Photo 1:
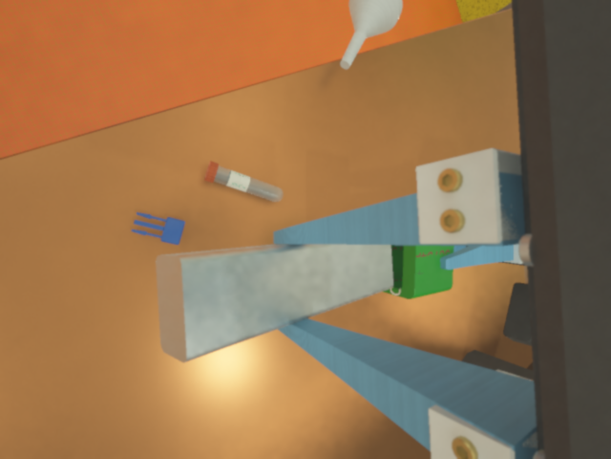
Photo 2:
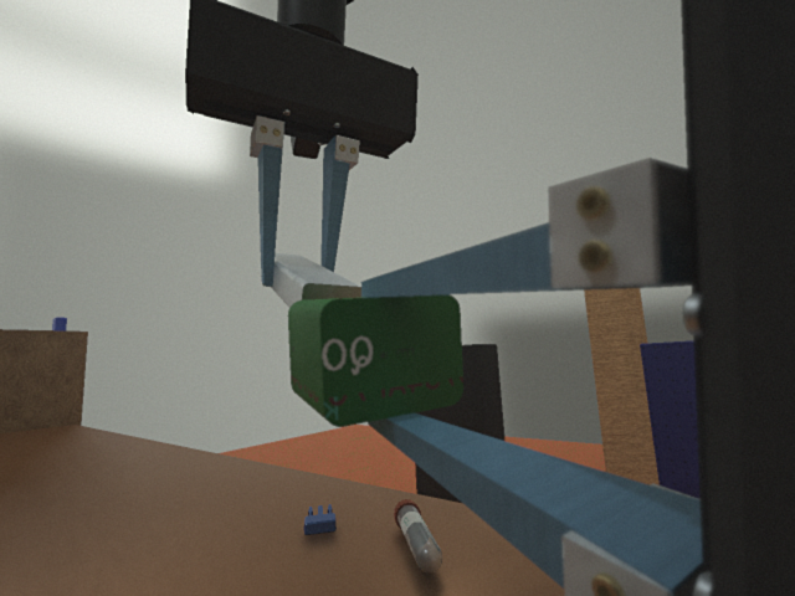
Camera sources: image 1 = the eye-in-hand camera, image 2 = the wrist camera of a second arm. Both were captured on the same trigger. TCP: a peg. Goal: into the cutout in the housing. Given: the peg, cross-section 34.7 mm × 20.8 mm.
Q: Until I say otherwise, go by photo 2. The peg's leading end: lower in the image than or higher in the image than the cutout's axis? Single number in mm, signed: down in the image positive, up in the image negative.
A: -21
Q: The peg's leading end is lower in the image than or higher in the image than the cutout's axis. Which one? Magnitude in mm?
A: Higher, 21 mm
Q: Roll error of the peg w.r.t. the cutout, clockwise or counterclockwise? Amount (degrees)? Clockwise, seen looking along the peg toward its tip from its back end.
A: Counterclockwise, 5.6°
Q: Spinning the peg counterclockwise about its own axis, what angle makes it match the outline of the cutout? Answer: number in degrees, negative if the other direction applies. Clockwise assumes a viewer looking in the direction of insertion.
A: -5.6
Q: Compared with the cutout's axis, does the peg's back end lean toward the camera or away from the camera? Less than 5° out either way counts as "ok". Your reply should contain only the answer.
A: ok
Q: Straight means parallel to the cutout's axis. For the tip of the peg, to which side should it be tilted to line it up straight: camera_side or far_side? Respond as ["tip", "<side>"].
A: ["tip", "camera_side"]
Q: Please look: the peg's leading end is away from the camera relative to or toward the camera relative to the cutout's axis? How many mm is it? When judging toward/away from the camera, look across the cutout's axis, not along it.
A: Away, 4 mm
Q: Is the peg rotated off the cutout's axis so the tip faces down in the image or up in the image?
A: Down
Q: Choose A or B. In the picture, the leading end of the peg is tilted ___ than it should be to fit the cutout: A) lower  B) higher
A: A
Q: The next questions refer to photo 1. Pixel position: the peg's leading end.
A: (377, 261)
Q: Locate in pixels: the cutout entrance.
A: (390, 264)
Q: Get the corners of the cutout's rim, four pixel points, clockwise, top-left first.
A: (380, 240), (402, 242), (401, 289), (379, 283)
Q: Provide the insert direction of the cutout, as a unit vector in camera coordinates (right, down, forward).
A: [0.84, -0.03, 0.55]
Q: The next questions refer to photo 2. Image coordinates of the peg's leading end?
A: (333, 304)
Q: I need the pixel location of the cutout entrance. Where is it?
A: (343, 349)
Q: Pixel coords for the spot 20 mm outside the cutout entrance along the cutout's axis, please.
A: (329, 345)
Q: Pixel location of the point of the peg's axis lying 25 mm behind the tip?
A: (320, 294)
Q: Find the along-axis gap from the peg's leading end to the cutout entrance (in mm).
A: 35 mm
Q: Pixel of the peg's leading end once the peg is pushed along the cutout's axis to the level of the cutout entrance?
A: (358, 304)
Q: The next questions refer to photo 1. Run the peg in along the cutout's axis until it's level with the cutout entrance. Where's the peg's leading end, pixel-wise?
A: (412, 257)
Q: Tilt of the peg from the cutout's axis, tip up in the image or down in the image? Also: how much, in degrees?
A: Up, 3.0°
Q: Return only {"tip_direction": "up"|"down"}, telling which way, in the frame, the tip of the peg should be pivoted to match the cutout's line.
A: {"tip_direction": "down"}
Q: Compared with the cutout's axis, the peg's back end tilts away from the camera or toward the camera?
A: Toward
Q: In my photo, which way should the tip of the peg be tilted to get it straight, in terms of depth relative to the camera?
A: Toward the camera
